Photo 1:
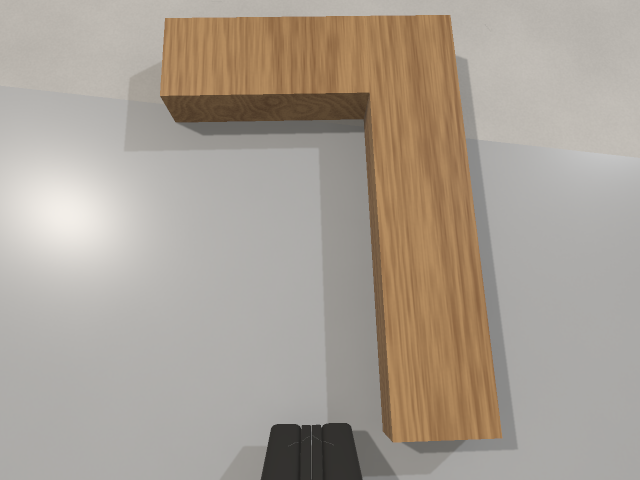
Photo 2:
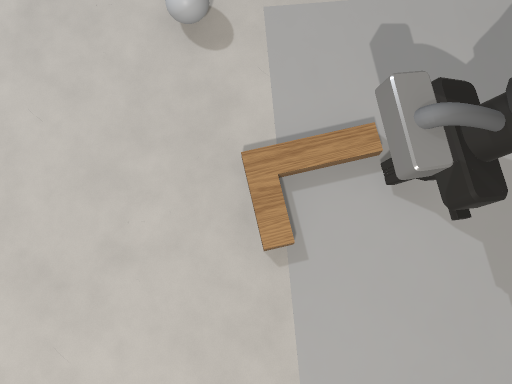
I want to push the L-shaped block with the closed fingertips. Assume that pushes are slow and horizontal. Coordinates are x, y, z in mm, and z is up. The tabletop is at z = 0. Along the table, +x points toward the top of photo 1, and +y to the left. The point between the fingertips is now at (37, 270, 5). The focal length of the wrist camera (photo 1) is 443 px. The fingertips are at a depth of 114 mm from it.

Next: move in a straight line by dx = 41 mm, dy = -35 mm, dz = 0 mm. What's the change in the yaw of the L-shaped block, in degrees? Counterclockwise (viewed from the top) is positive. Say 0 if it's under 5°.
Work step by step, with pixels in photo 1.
The push goes from (311, 444) to (435, 286).
In photo 1, it goes mostly up.
The center of mass is at (365, 161).
The push's line passes right of the center of mass.
Pushing up, right of the center of mass, turns it counterclockwise.
Answer: 21
